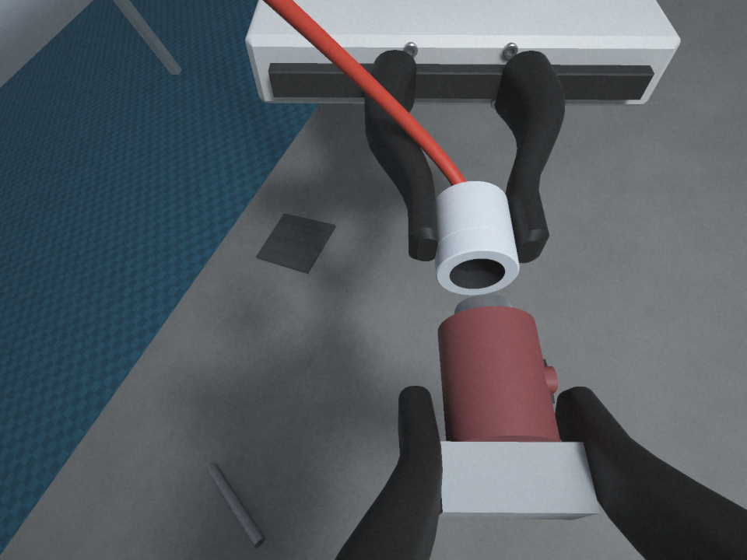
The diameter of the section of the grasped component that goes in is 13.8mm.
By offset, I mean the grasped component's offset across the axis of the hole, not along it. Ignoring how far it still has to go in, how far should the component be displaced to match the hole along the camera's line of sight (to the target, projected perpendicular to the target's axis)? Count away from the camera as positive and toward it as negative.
+2 mm
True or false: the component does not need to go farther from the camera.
False
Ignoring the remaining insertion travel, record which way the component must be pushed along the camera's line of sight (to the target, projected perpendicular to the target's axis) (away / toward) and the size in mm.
Away, 2 mm
